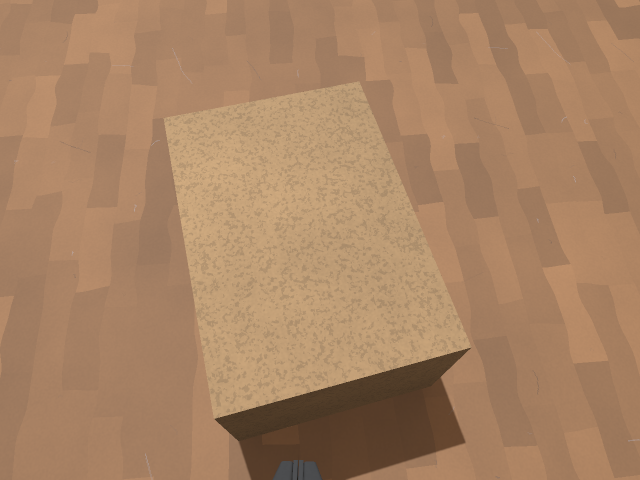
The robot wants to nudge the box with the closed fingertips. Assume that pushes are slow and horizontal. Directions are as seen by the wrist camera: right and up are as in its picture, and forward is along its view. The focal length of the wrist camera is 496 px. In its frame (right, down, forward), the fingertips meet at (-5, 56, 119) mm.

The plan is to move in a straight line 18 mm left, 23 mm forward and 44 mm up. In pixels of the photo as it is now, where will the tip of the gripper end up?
(238, 283)

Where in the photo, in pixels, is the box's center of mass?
(300, 255)

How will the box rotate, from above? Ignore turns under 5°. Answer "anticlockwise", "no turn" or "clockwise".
clockwise
